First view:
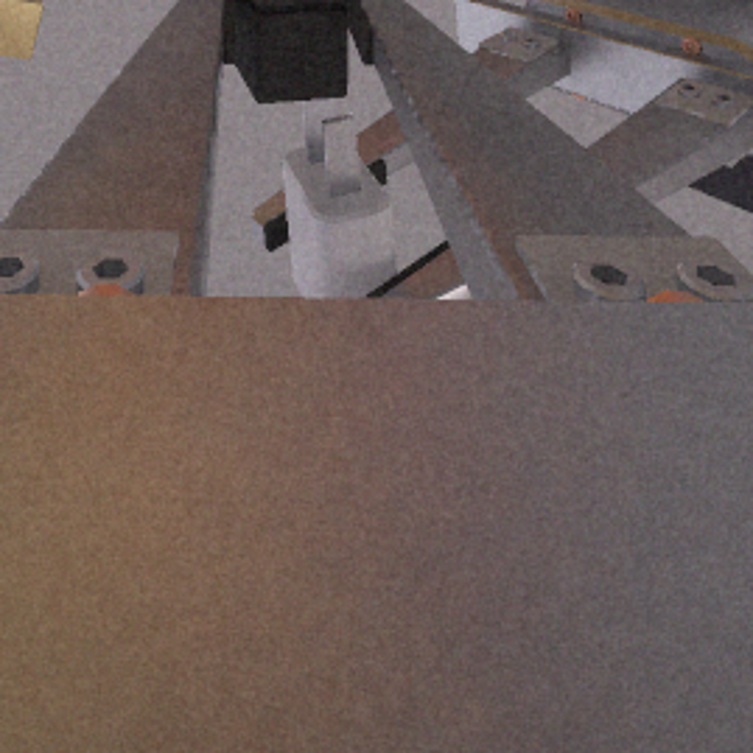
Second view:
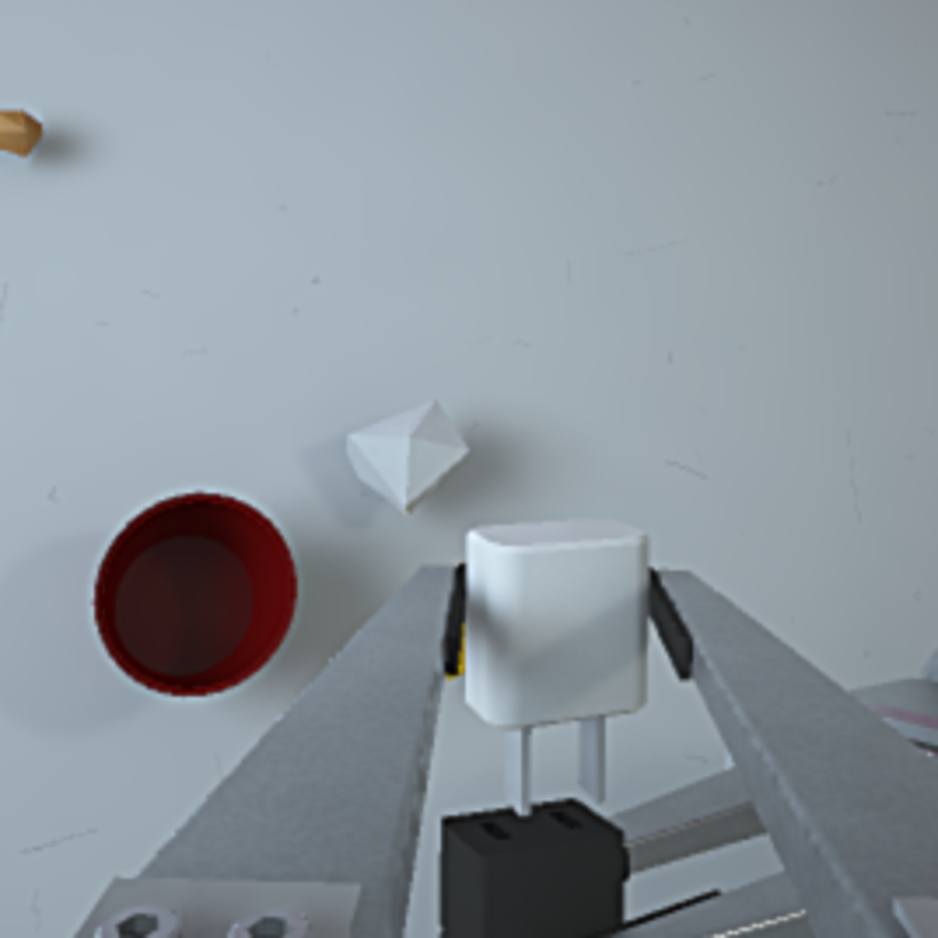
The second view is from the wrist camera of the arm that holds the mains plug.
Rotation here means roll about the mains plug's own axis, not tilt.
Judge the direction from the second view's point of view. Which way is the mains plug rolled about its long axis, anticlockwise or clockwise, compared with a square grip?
anticlockwise

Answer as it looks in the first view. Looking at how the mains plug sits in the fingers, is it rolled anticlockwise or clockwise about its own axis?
clockwise

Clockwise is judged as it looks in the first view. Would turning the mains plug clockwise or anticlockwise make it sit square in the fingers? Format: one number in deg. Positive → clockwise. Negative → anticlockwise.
-22

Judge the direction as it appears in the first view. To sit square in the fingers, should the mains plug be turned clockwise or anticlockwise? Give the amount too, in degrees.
22° anticlockwise
